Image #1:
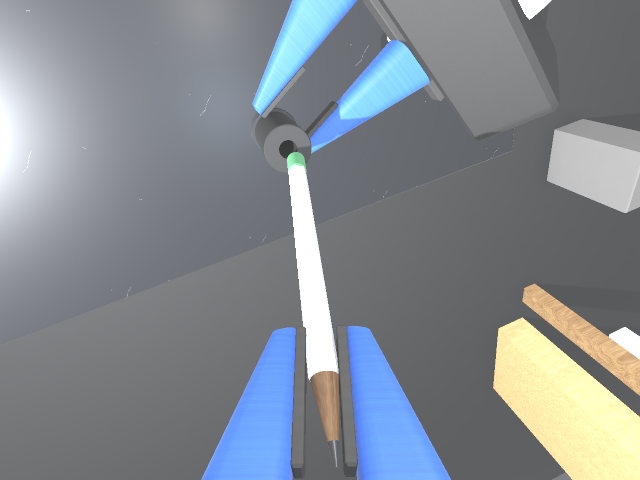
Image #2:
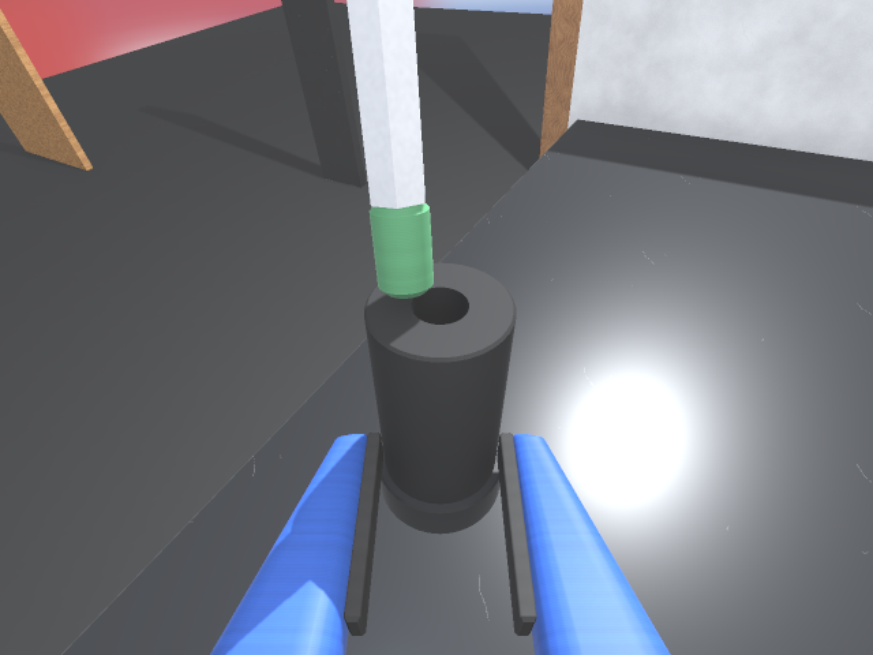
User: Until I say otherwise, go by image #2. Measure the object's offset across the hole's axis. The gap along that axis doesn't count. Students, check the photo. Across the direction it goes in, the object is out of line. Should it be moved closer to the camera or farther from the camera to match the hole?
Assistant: Closer
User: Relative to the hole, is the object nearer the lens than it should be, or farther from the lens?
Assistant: Farther
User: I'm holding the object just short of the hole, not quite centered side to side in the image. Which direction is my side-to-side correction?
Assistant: Rightward.
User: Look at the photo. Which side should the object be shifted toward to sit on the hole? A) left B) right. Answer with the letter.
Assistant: B
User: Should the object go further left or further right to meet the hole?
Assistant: right
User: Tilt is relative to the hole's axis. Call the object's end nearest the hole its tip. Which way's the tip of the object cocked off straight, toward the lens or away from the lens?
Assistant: Toward
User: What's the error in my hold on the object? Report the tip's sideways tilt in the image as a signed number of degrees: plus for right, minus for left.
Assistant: 2°
